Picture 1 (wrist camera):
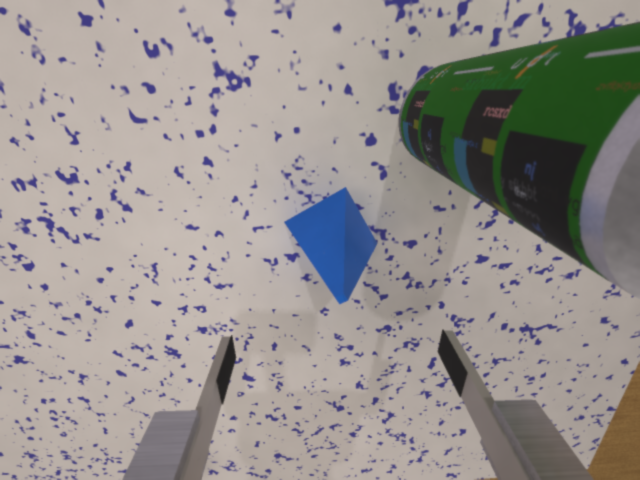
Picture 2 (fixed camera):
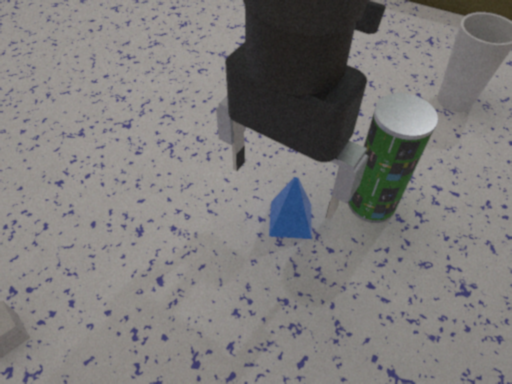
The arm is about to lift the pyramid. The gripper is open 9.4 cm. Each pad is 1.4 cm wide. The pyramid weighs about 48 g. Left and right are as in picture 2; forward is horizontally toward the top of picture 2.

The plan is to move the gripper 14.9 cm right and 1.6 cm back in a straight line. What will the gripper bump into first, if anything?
The can
